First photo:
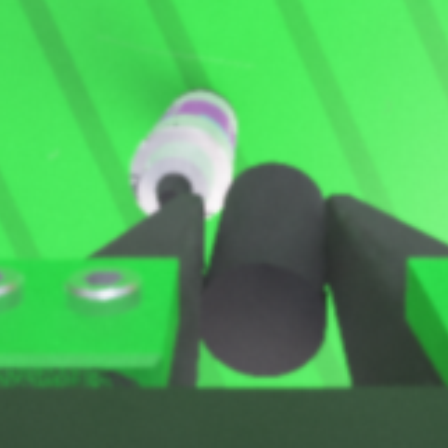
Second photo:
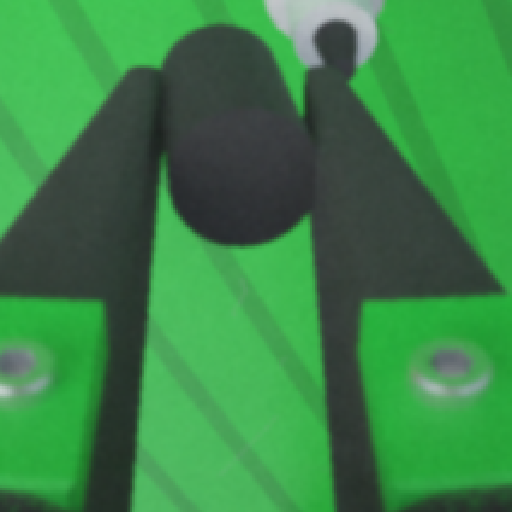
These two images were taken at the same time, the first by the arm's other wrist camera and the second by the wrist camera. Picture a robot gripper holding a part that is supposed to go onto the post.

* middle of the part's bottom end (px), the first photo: (274, 209)
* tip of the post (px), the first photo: (169, 202)
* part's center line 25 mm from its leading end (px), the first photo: (263, 300)
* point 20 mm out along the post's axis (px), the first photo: (155, 235)
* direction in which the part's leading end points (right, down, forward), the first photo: [0.10, -0.31, 0.94]
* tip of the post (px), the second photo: (342, 71)
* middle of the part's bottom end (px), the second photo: (219, 81)
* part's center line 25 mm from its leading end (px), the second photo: (239, 161)
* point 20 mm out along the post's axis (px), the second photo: (361, 165)
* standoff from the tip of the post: 2.5 mm
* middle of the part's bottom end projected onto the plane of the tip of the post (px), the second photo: (219, 71)
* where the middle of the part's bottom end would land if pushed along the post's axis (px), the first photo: (273, 205)
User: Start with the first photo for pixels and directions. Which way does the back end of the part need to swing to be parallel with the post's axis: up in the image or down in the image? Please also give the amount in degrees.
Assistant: up, 13 degrees
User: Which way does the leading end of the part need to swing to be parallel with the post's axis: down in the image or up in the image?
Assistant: down
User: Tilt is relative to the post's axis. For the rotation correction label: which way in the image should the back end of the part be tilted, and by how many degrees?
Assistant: Right, 4°
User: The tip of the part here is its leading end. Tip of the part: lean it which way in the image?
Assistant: Left
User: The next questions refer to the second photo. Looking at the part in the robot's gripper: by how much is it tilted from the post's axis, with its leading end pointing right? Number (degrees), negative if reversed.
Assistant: -6
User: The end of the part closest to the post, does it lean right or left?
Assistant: It leans left.
